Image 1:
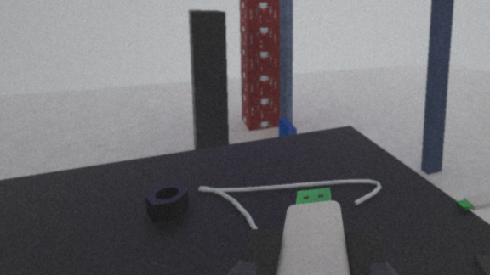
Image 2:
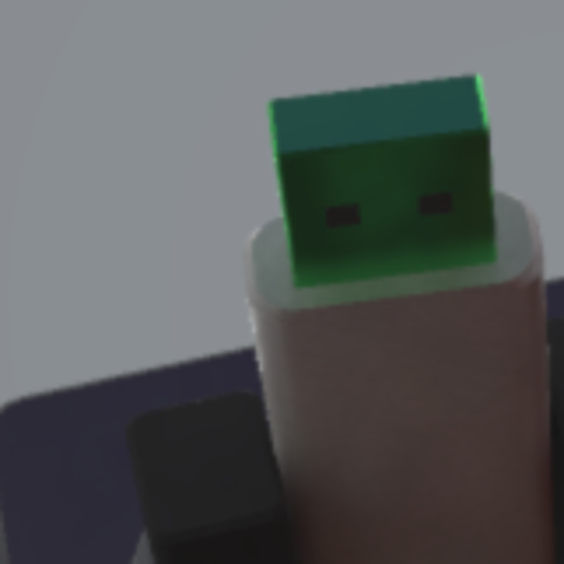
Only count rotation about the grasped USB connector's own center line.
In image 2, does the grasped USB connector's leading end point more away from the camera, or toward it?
toward
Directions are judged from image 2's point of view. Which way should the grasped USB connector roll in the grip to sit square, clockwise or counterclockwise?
counterclockwise
